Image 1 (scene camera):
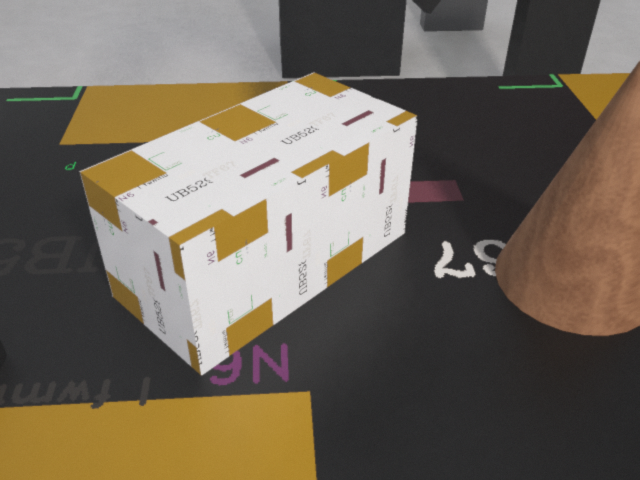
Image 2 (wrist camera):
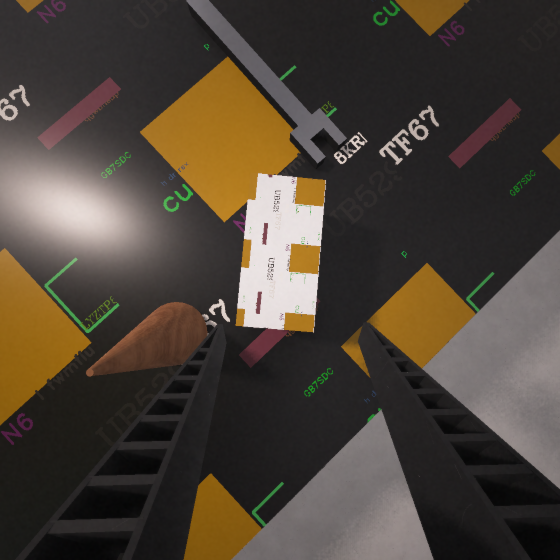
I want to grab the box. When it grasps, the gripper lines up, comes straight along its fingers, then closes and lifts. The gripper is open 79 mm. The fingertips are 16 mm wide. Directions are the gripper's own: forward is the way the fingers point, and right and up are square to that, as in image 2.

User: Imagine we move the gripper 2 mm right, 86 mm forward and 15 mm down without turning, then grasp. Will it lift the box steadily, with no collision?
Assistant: No

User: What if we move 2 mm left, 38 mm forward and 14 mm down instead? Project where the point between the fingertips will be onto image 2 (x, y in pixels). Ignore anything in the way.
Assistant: (285, 307)

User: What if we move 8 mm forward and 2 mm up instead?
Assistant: (292, 319)

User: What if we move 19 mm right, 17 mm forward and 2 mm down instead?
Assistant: (320, 315)

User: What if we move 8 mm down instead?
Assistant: (292, 342)
